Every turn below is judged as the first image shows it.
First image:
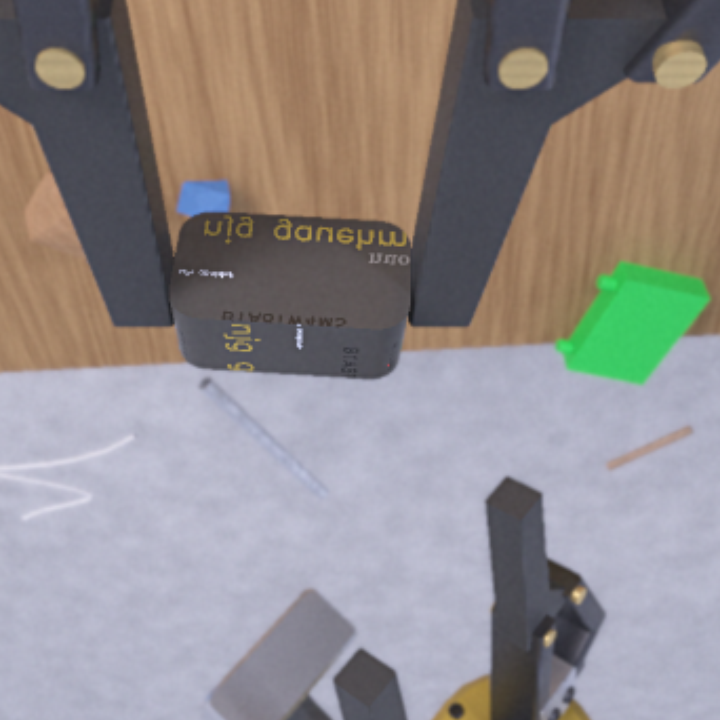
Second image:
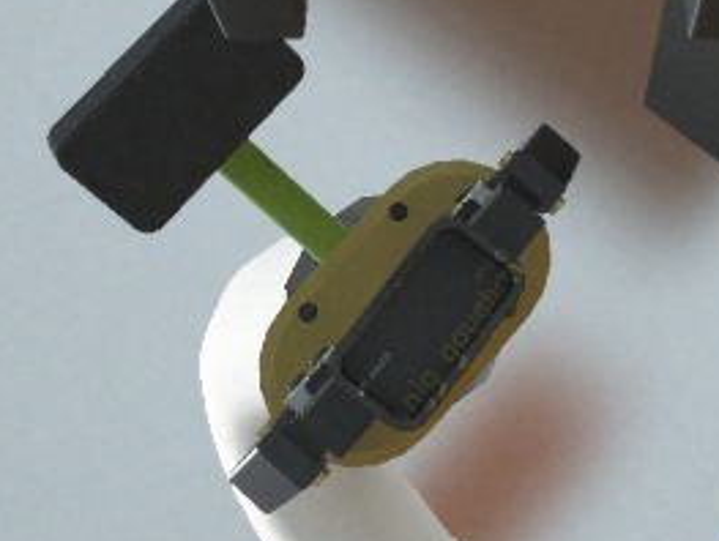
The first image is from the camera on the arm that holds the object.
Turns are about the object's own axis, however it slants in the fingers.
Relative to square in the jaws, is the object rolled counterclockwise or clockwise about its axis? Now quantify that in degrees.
Clockwise, 4°

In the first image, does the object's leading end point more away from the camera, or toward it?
Away
